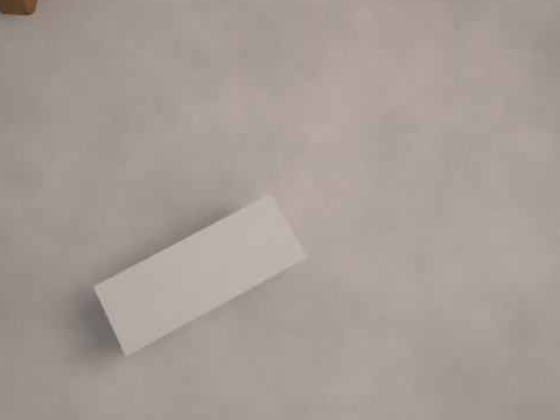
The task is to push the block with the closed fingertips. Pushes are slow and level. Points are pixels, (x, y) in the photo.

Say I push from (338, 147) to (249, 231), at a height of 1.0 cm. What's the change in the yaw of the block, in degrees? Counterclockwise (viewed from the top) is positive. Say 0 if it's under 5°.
0
